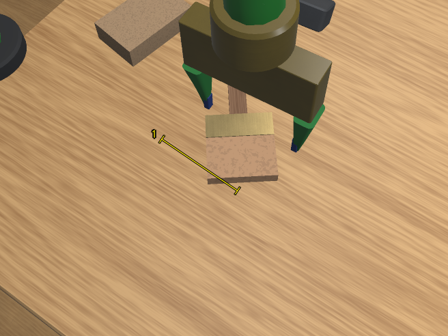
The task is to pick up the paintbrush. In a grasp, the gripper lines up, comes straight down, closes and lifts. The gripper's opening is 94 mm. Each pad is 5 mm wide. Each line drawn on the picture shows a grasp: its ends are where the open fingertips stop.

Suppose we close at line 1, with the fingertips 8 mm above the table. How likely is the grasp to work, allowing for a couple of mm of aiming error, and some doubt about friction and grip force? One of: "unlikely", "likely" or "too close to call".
unlikely
